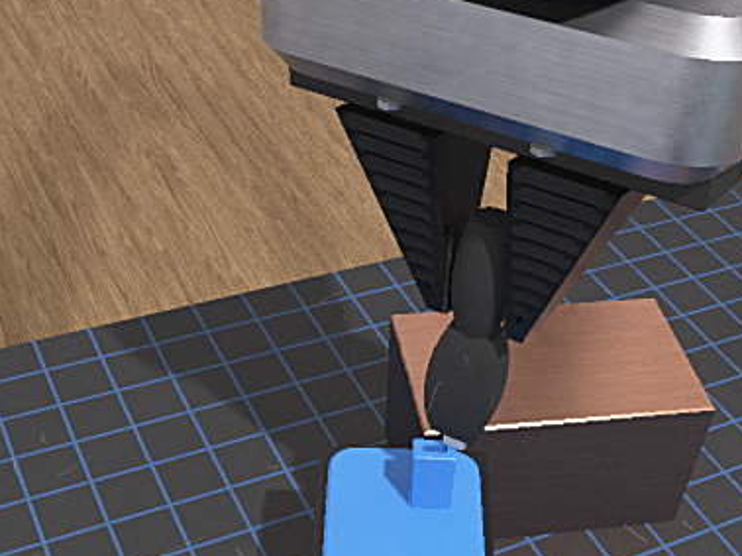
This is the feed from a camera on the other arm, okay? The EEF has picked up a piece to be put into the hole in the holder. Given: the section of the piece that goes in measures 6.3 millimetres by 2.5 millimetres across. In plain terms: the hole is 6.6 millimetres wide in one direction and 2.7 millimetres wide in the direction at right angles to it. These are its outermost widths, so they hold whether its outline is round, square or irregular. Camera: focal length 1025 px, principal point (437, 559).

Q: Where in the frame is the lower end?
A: (454, 444)

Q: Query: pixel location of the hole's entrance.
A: (435, 448)

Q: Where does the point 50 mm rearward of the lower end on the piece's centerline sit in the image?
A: (484, 279)

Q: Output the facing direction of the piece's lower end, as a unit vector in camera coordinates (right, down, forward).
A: [-0.12, 0.65, 0.75]

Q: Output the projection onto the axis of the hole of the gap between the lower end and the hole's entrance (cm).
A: 0.03 cm

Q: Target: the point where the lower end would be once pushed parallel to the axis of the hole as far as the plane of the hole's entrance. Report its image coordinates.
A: (454, 445)

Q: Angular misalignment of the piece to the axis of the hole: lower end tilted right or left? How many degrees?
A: left, 3°

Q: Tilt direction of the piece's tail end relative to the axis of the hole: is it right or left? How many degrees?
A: right, 3°

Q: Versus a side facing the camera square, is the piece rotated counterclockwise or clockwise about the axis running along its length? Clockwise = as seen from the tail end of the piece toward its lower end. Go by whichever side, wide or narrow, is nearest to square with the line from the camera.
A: clockwise

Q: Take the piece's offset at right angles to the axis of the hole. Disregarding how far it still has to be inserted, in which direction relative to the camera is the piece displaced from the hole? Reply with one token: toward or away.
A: away

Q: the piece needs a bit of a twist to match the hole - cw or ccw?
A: ccw

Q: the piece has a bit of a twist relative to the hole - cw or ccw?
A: cw
